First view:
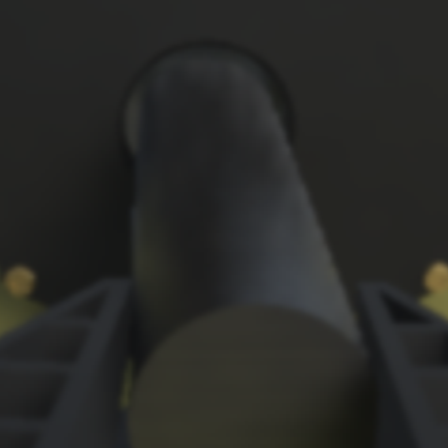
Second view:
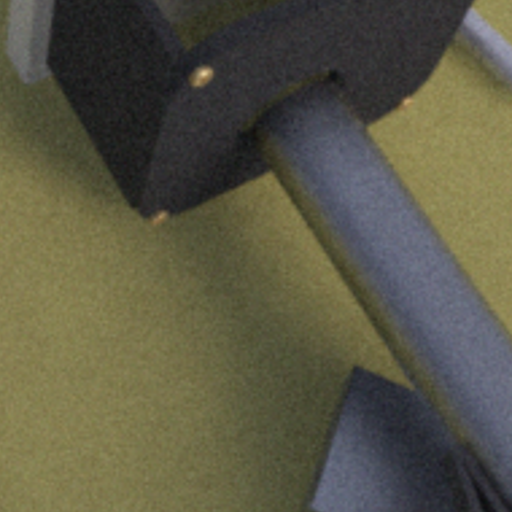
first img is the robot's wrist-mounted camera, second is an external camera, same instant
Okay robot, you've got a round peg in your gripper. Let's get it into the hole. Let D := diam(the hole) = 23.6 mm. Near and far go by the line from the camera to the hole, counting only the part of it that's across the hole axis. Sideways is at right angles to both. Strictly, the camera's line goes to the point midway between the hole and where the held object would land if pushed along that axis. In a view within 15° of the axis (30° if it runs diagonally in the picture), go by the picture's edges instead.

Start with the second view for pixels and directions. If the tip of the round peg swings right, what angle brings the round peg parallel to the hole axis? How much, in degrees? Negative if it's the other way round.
0
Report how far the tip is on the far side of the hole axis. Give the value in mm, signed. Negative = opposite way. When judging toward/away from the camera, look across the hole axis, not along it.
-0.2
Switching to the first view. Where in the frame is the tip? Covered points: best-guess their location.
[206, 126]
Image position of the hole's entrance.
[206, 128]
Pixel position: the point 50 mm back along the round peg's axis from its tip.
[225, 237]
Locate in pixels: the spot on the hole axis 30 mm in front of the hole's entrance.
[215, 186]
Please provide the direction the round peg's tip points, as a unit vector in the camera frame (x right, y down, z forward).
[-0.03, -0.19, 0.98]
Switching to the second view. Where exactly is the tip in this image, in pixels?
[292, 111]
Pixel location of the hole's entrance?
[291, 110]
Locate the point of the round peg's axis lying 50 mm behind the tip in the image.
[439, 328]
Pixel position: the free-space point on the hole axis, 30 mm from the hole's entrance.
[376, 236]
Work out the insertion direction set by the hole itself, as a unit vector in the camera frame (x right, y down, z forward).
[-0.46, -0.75, 0.47]
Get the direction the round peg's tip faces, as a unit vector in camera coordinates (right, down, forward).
[-0.46, -0.75, 0.47]
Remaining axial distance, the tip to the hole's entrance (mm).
0.2 mm
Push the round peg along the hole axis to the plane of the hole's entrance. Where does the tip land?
[291, 110]
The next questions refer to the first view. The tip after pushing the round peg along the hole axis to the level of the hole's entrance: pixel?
[206, 126]
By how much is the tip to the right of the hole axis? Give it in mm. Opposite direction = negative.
0.0
